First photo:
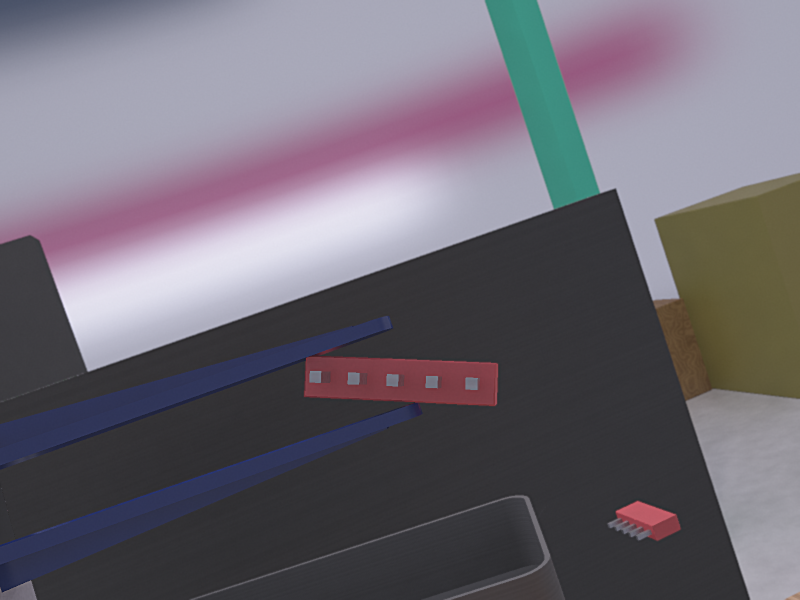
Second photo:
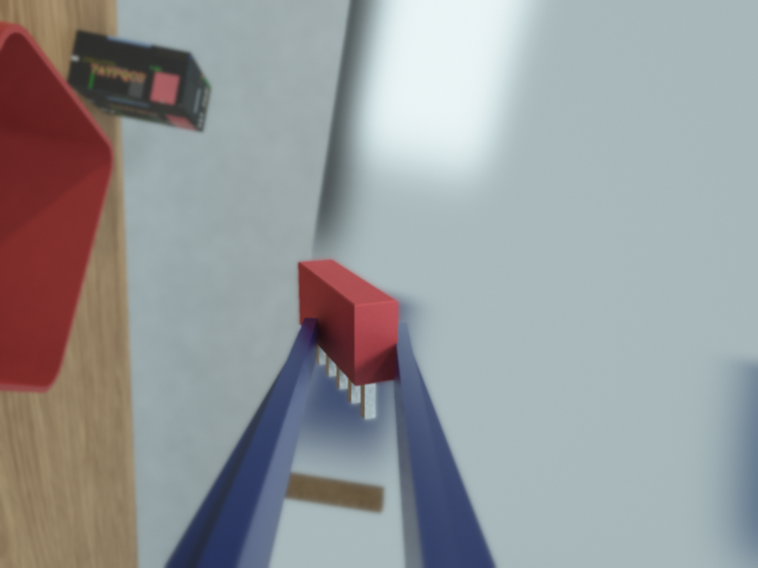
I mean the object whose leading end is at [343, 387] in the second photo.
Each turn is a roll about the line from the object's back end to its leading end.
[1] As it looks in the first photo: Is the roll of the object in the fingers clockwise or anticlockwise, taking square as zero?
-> Clockwise
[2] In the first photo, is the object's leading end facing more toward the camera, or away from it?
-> Toward
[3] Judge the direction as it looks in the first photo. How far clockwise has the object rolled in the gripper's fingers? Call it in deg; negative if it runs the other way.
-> 21
